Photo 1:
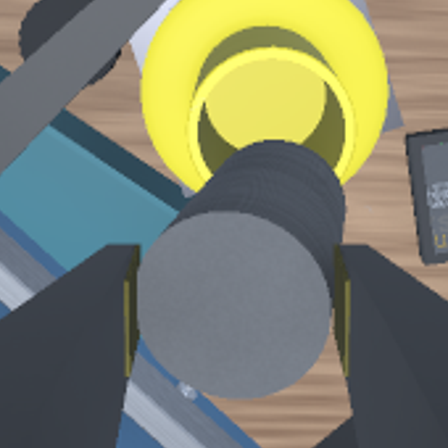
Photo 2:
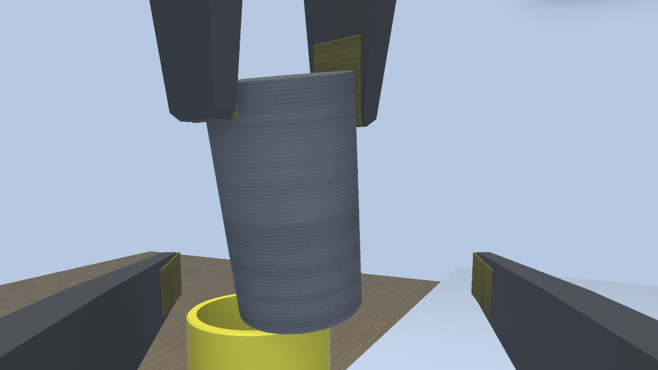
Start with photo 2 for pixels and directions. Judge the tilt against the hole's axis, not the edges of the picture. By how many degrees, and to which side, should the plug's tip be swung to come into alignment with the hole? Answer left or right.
5.5 degrees, left
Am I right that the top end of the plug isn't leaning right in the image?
Yes
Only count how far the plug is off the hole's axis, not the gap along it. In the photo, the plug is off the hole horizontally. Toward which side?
The right side
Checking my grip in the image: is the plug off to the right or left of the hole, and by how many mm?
Right, 9 mm
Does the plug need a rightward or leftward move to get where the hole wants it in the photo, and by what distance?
Leftward, 9 mm
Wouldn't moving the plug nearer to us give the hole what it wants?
No
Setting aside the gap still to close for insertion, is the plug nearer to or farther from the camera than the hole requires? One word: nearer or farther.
nearer
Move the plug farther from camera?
Yes
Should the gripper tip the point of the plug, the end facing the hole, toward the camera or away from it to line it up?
Toward the camera
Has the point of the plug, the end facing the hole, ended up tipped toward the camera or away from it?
Away from it
